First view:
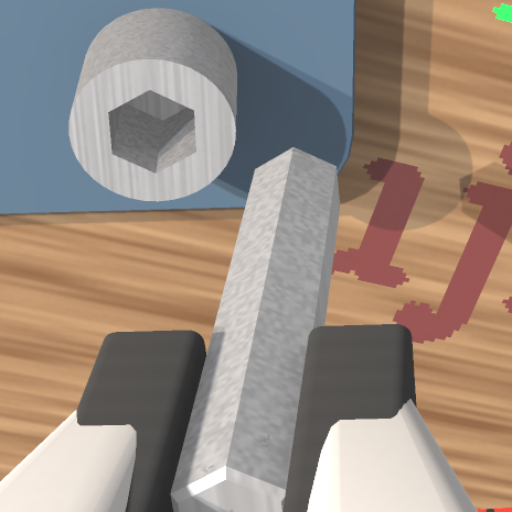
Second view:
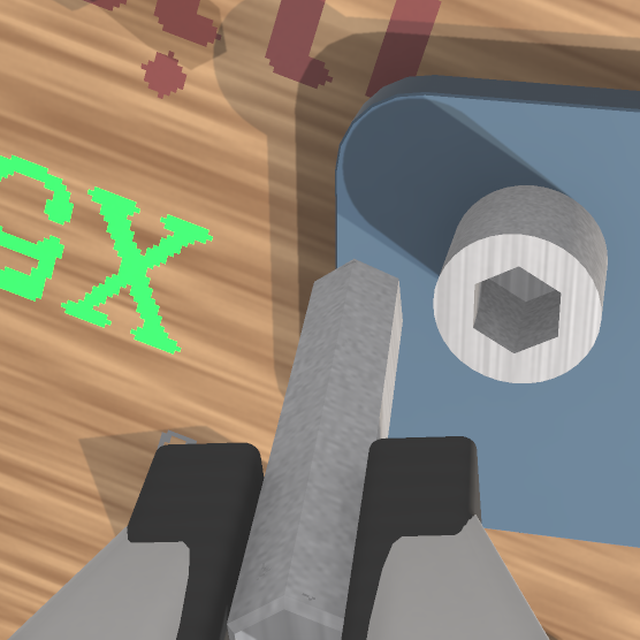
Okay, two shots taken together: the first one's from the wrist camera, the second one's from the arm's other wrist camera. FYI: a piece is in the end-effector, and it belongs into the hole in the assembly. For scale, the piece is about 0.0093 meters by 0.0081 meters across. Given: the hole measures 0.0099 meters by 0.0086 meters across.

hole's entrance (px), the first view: [152, 132]
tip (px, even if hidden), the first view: [298, 185]
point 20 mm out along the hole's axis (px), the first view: [136, 246]
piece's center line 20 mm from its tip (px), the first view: [275, 302]
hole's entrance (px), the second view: [516, 310]
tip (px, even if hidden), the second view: [359, 298]
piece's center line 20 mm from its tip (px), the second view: [335, 422]
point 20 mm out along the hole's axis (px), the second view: [490, 421]
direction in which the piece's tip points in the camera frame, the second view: [0.04, -0.44, 0.90]
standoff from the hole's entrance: 0.006 m
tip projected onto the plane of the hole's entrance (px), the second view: [372, 269]
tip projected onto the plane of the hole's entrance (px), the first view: [296, 153]
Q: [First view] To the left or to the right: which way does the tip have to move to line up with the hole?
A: left
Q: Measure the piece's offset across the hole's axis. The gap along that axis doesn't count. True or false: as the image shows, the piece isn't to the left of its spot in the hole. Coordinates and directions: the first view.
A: True
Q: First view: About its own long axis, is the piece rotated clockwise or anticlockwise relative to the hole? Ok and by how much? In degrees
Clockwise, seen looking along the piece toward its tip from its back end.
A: 5° anticlockwise
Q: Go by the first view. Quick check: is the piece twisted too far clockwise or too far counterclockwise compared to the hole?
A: counterclockwise
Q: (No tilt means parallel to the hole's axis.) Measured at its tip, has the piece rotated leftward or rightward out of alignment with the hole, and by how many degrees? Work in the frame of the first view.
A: Rightward, 7°
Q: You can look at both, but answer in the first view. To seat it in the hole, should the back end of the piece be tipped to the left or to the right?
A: right
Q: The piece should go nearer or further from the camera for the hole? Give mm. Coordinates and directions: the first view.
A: Nearer, 2 mm.
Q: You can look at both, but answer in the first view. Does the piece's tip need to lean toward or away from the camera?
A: It needs to lean toward the camera.
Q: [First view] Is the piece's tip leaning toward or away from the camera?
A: It's leaning away from the camera.
